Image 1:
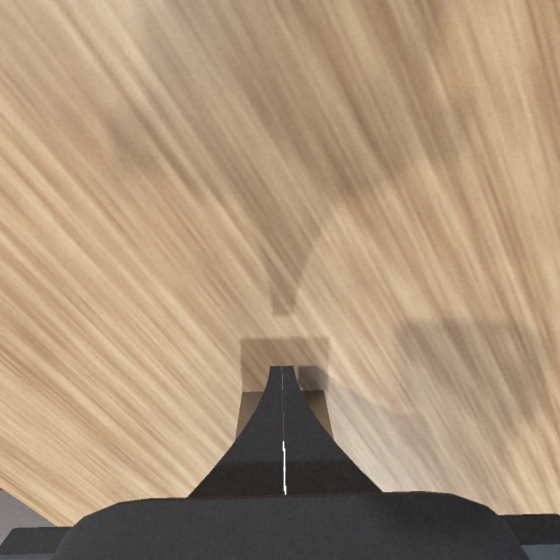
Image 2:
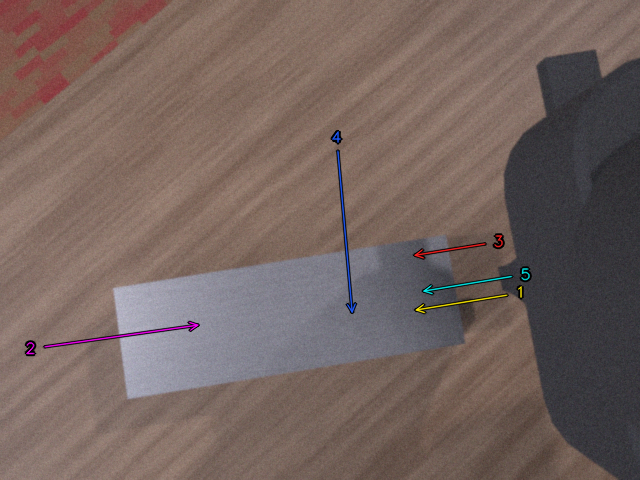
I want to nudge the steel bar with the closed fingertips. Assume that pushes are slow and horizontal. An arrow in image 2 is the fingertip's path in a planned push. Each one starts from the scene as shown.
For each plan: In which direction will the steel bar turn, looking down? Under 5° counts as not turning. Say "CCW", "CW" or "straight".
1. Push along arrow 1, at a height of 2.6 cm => straight
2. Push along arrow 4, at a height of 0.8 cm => CW
